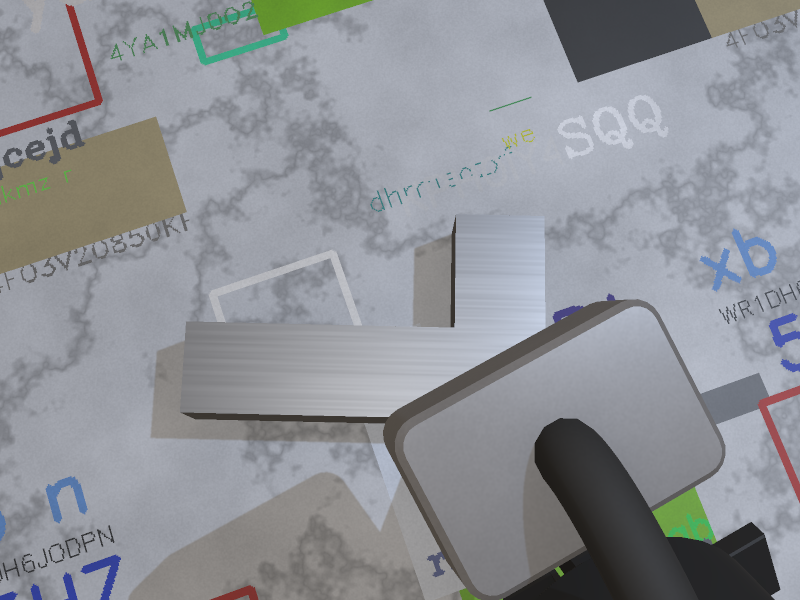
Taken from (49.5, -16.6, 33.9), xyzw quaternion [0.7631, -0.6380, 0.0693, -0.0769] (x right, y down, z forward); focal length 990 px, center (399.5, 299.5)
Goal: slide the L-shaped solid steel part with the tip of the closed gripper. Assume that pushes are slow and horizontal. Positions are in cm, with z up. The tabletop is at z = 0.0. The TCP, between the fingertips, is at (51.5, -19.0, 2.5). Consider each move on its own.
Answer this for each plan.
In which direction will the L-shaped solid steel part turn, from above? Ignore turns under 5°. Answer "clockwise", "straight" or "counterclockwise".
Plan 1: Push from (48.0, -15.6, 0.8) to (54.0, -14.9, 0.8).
clockwise
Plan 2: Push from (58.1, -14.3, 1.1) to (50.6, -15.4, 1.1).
counterclockwise
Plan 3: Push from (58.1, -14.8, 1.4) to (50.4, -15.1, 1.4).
counterclockwise
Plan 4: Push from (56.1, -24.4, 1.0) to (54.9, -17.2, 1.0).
straight
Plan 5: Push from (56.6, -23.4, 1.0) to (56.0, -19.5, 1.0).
straight
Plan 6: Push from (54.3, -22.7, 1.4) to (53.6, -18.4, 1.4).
clockwise
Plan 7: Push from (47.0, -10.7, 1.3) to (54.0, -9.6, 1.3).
clockwise
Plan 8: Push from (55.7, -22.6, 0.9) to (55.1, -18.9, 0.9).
straight
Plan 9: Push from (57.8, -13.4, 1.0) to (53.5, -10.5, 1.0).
counterclockwise
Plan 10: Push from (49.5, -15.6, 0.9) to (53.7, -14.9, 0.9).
clockwise
